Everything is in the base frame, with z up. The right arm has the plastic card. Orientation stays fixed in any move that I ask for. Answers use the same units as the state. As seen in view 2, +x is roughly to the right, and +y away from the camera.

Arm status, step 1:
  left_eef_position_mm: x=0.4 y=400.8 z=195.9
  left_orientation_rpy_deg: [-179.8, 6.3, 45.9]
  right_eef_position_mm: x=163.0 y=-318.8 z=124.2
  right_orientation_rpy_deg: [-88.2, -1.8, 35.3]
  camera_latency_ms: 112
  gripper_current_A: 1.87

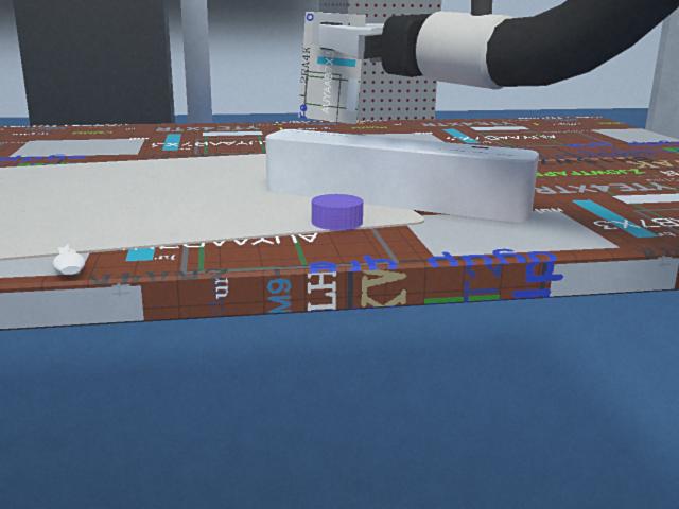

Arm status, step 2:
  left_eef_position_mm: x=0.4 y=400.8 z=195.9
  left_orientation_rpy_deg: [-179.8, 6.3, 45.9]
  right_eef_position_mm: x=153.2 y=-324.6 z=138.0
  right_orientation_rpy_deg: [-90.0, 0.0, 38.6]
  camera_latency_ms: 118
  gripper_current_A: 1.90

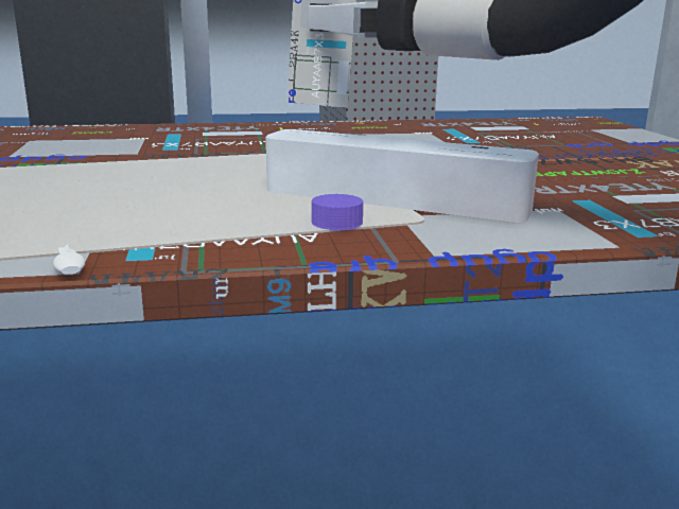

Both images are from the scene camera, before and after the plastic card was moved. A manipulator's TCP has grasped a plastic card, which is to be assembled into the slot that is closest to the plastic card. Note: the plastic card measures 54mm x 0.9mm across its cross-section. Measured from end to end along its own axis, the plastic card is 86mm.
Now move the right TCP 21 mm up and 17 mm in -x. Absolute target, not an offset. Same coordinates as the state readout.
x=136.2 y=-324.6 z=159.0
